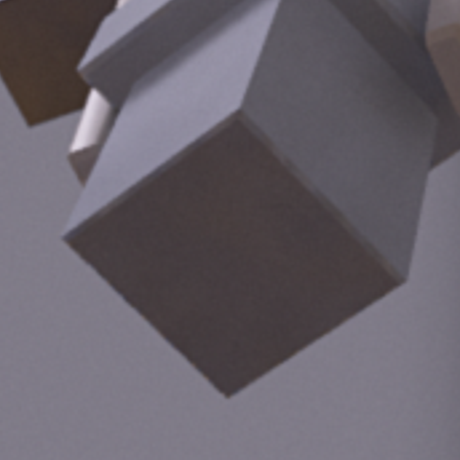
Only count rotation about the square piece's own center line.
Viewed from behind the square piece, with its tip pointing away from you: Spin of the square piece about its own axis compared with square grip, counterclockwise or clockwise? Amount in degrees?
Clockwise, 18 deg
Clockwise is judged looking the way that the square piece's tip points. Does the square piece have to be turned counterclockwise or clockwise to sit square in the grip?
Counterclockwise
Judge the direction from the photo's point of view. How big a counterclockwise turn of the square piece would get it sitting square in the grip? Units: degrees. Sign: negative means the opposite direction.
-18
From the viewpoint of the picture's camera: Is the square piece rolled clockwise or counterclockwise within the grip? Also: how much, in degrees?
Counterclockwise, 18 deg
